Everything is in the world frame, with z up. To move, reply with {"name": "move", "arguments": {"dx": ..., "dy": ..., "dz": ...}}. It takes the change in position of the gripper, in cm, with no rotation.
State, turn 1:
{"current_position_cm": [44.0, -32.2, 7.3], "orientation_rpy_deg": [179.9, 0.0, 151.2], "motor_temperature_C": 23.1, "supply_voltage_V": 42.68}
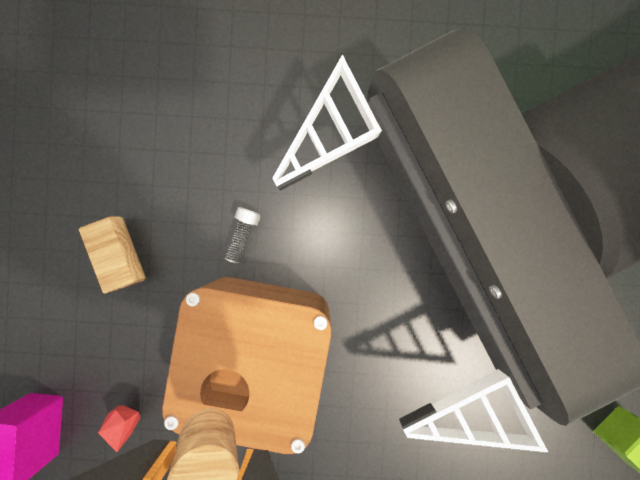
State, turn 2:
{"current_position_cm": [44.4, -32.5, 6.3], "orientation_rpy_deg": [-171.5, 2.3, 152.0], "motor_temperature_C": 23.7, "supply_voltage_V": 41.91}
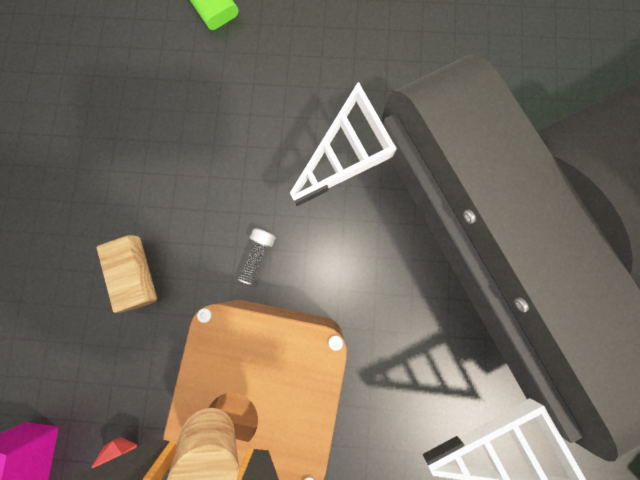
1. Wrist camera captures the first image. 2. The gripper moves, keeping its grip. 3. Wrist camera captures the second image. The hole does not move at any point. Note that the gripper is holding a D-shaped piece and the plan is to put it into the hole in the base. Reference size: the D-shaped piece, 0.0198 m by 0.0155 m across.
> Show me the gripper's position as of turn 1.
[44.0, -32.2, 7.3]

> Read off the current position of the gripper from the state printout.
[44.4, -32.5, 6.3]
